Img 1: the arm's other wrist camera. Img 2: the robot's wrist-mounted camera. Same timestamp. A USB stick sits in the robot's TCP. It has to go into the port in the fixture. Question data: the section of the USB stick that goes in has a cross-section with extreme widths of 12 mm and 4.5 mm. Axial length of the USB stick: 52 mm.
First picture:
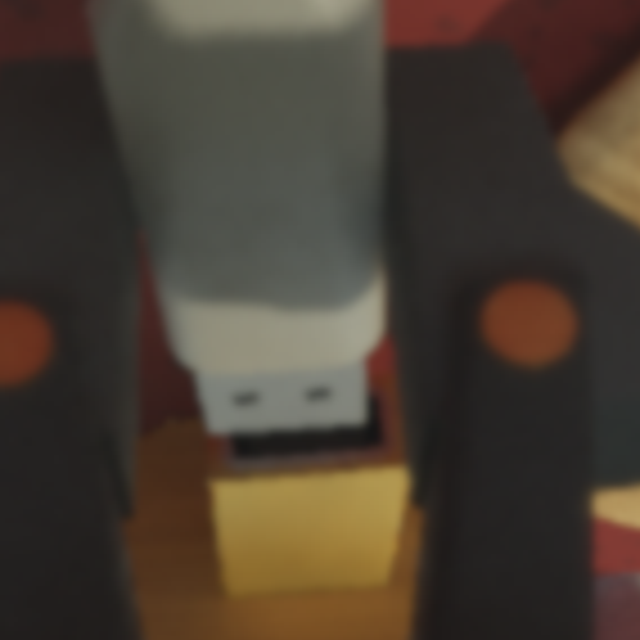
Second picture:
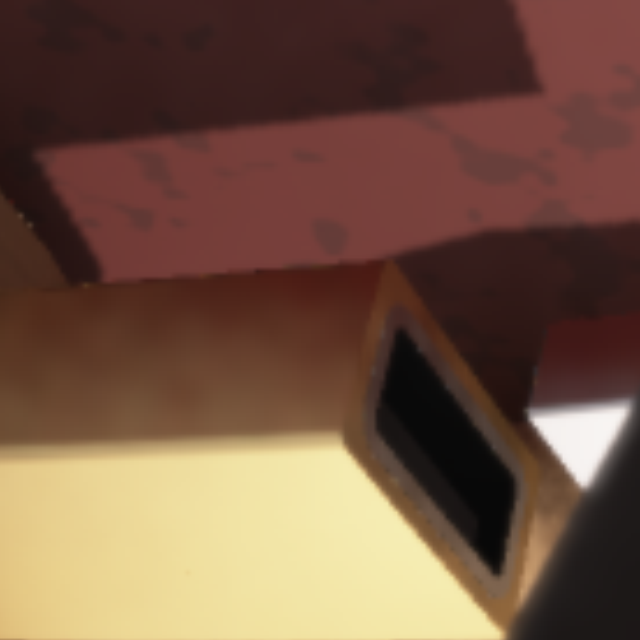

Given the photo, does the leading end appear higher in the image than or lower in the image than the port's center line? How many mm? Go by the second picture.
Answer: Lower, 0.3 mm

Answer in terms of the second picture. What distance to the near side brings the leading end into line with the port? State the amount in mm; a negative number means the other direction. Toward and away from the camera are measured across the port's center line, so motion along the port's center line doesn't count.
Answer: -2.5

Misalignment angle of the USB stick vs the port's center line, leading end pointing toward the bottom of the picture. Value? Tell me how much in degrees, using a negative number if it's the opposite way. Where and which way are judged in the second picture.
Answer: +1.6
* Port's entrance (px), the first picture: [306, 427]
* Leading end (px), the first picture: [285, 403]
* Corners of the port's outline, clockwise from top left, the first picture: [228, 406], [378, 393], [386, 448], [232, 461]
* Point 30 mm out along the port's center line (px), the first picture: [312, 225]
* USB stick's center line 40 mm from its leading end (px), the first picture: [243, 69]
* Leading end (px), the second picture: [597, 455]
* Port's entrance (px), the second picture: [449, 457]
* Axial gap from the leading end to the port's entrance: 7.9 mm
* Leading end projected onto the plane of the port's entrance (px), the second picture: [423, 465]
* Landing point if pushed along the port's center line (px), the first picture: [285, 446]

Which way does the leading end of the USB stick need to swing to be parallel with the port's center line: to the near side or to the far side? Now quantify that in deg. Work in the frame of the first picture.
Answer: Near side, 0.5 deg

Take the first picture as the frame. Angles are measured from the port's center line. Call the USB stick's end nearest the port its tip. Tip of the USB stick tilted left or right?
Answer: Right

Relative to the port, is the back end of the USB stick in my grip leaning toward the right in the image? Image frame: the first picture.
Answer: No
